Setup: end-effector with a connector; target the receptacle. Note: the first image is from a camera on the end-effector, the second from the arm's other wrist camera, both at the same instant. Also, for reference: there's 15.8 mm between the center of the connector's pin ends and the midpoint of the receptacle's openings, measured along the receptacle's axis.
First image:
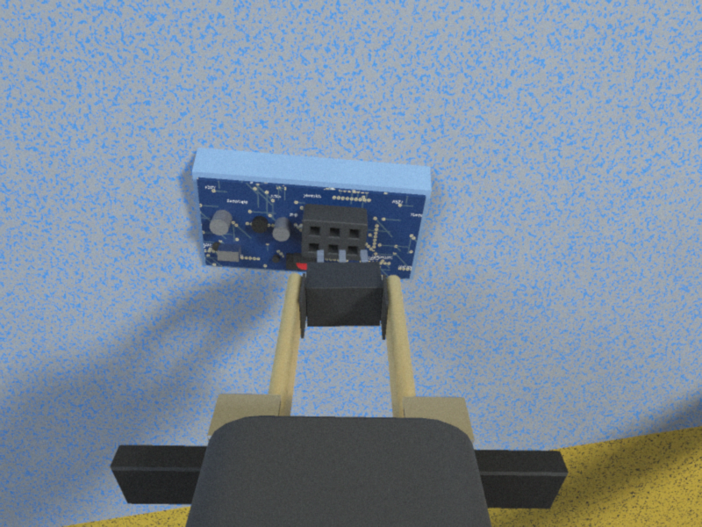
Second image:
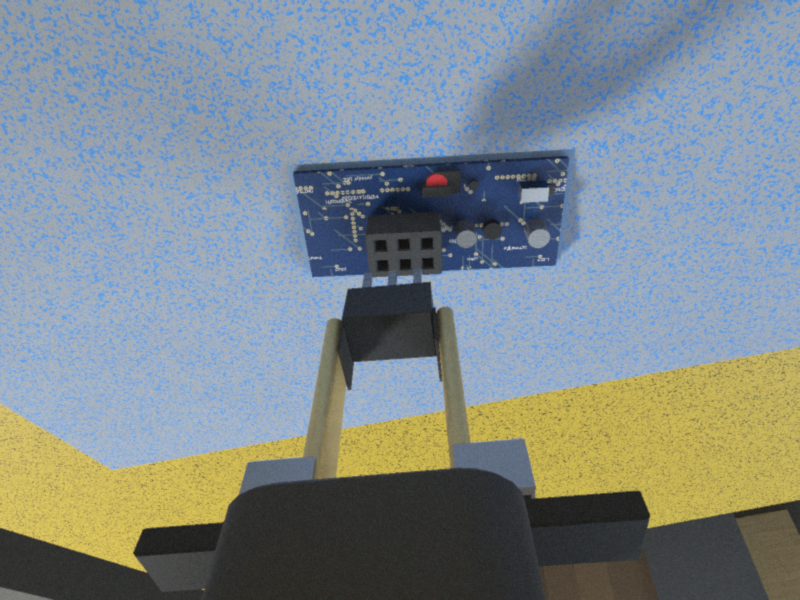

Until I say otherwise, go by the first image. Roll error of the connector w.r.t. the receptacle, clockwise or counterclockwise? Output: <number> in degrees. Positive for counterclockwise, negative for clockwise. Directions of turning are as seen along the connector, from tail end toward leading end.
4
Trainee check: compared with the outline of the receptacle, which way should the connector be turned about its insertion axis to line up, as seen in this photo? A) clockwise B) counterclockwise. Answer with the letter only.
A
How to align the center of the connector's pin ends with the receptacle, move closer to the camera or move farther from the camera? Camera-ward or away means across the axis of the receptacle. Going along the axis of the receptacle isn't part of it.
Farther
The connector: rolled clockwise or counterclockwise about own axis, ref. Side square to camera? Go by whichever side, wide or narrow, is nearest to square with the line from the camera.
Clockwise
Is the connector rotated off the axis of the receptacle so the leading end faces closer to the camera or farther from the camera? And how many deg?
1° farther
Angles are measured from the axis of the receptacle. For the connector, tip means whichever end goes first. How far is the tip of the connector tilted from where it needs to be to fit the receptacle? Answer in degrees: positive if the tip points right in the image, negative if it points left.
-2°
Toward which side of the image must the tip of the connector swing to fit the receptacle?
Right
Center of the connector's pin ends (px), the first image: (342, 261)
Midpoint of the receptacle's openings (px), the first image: (333, 241)
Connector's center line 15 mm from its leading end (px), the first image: (343, 285)
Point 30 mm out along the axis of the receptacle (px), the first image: (332, 287)
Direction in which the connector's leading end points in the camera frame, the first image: [-0.04, -0.57, 0.82]
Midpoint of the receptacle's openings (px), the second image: (404, 254)
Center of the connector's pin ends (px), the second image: (394, 284)
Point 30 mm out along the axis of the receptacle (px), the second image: (404, 306)
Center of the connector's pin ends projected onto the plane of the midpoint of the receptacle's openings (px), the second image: (395, 258)
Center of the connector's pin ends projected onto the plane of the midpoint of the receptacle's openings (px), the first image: (342, 239)
